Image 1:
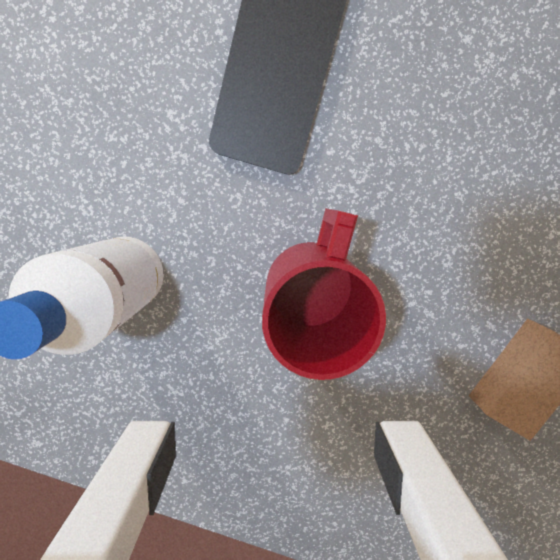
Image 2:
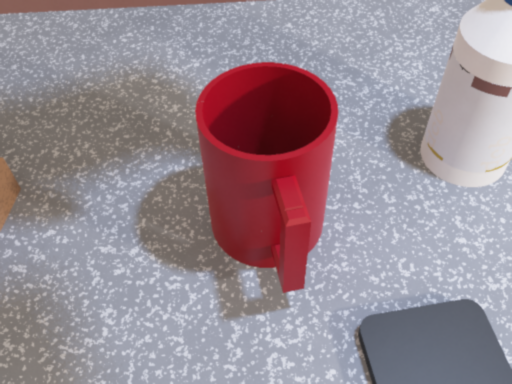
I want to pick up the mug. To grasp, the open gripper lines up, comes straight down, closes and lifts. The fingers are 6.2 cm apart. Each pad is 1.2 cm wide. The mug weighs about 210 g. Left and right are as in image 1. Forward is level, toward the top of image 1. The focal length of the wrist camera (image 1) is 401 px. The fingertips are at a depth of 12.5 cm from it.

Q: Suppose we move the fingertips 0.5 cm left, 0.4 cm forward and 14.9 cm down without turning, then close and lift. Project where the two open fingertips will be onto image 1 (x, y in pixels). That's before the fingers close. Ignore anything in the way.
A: (222, 303) and (314, 303)

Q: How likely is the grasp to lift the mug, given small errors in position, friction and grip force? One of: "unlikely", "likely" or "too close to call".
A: likely
